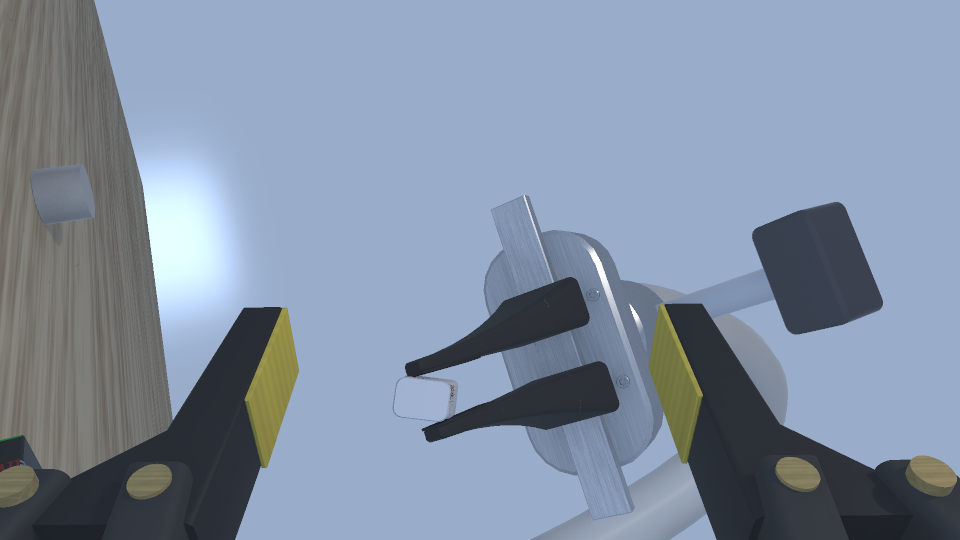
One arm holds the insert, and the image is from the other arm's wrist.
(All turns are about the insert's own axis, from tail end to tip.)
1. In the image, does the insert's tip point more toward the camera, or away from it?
Toward
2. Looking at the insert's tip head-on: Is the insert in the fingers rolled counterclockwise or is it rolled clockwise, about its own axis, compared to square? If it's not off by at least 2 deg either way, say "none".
Clockwise
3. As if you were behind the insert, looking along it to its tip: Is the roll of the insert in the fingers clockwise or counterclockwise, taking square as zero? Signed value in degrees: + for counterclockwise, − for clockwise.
25
